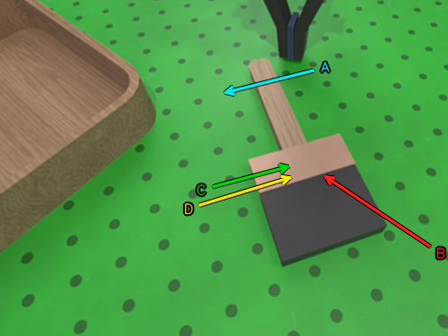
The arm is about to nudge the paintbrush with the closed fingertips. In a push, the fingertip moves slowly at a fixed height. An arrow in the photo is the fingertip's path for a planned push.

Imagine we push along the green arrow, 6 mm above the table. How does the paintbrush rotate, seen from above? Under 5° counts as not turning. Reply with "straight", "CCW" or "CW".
straight
